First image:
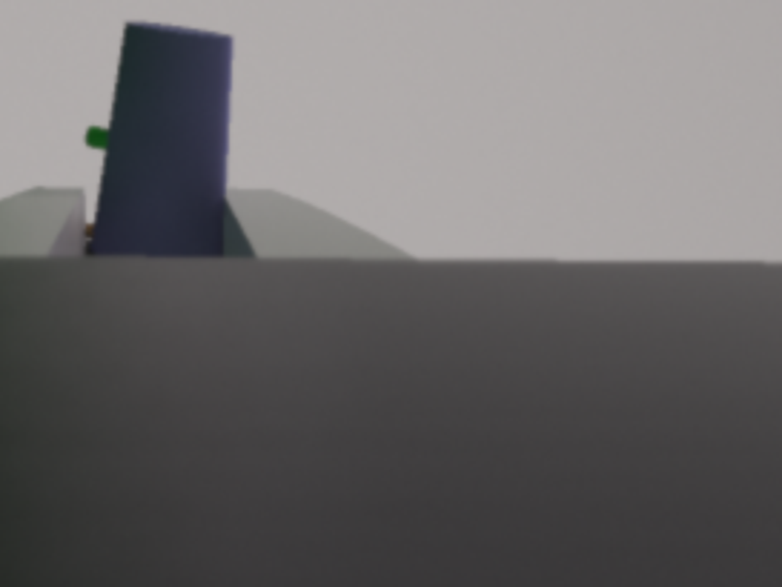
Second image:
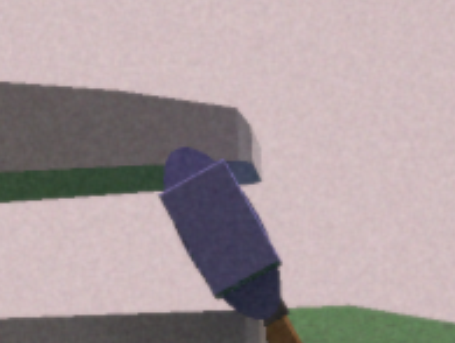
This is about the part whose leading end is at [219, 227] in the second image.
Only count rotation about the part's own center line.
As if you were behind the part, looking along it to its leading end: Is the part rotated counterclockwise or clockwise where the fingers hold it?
Clockwise
